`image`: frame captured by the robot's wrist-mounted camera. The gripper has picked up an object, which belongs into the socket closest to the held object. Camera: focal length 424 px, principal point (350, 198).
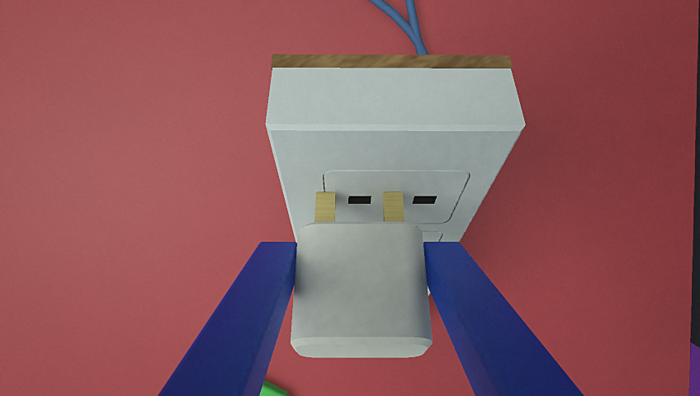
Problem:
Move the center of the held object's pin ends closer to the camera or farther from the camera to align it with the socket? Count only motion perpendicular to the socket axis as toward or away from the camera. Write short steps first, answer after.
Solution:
Tip at (359, 194), socket at (392, 199)
Gap along the axis ≈ 0.2 mm
Pushed straight in, it lands at (359, 193)
Its miss has a component of 7.2 px closer to the camera
Scale that way ≈ 1.48 px/mm
Offset = 7.2 / 1.48 = 4.9 mm
Answer: farther
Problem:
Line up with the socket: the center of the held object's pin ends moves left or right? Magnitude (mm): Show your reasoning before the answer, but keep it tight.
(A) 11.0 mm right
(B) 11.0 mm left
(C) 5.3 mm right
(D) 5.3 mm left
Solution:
Tip at (359, 194), socket at (392, 199)
Gap along the axis ≈ 0.2 mm
Pushed straight in, it lands at (359, 193)
Its miss has a component of 32.8 px left
Scale that way ≈ 2.99 px/mm
Offset = 32.8 / 2.99 = 11.0 mm
Answer: A
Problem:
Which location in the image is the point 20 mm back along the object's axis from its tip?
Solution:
(359, 250)
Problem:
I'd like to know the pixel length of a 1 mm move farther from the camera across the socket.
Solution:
1.4
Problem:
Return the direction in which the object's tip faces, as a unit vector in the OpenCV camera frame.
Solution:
[0.00, -0.86, 0.50]
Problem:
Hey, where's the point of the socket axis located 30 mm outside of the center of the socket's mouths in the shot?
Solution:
(397, 285)
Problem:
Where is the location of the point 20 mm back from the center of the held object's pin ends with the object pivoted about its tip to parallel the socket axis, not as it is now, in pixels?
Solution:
(359, 250)
